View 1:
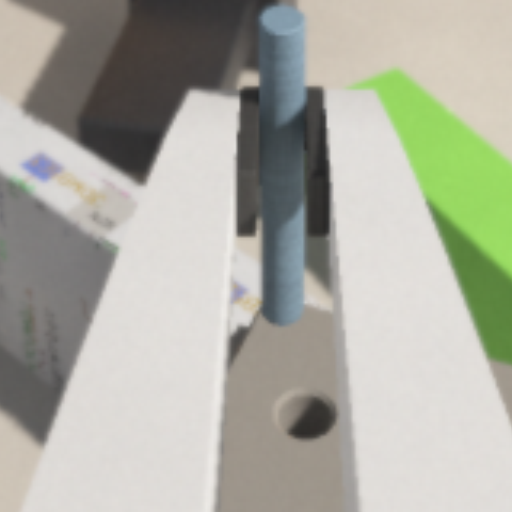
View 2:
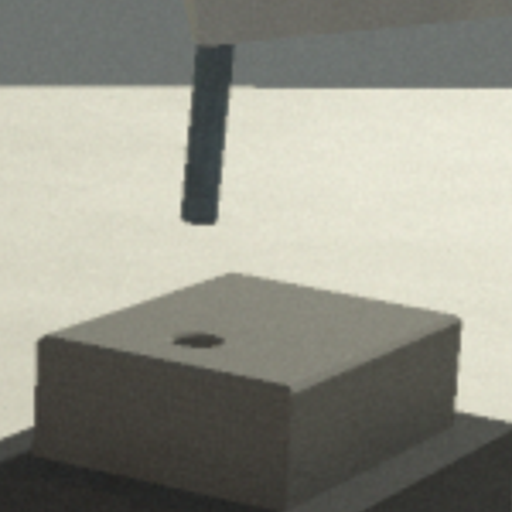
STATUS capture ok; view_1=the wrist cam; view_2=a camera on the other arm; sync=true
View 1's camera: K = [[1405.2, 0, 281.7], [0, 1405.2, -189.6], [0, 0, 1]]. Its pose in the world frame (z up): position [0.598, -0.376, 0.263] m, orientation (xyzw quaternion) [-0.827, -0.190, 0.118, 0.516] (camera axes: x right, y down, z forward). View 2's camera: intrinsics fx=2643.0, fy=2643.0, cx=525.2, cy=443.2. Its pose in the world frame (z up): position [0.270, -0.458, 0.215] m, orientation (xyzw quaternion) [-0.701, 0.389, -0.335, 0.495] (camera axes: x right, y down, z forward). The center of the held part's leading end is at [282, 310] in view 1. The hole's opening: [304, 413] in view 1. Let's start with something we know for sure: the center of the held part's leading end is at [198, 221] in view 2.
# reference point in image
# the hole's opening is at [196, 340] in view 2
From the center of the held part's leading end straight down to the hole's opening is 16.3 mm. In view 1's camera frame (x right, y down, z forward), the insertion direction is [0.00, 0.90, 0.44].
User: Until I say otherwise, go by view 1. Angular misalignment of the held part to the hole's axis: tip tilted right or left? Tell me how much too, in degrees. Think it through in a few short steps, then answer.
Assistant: Tip at [282, 310]
30 mm back along its center line: [282, 106]
If it were straight, that would be at [282, 97]
The difference has a component of 0.2 px left
At about 9.62 px/mm, that's 0.2 / 9.62 = 0.0 mm
Its upper end leans asin(0.0 / 30) = 0° that way
=> 0°
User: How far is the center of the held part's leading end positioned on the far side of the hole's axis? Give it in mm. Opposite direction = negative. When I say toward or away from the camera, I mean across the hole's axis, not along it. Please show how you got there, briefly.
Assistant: View 1: tip at [282, 310], hole at [304, 413]
View 2: tip at [198, 221], hole at [196, 340]
Let g be the gap along the axis, d the offset away from view 1's camera, and s the offset to the right in view 1
s ≈ -2.7 mm
In view 1 it looks 10.7 mm out along the axis: 0.65 g + 0.76 d + 0.01 s = 10.7
In view 2 it looks 15.1 mm out along the axis: 0.97 g + 0.04 d + 0.25 s = 15.1
Solving: g = 16.3 mm, d = 0.2 mm
=> 0.2
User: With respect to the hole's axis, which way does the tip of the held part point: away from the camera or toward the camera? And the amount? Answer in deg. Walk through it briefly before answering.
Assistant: If it were straight, the held part would be seen about 44° from end-on
It's seen about 42° from end-on
Its upper end leans 44 - 42 = 2° toward the camera, so its tip points away from the camera
=> 2° away
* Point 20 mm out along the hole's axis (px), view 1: [306, 287]
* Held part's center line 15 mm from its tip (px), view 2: [209, 106]
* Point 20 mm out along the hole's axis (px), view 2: [203, 189]
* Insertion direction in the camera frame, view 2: [-0.08, 0.95, 0.28]
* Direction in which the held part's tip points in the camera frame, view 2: [-0.13, 0.95, 0.29]
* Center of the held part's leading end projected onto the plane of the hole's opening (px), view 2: [192, 345]
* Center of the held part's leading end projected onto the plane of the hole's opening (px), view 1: [282, 412]
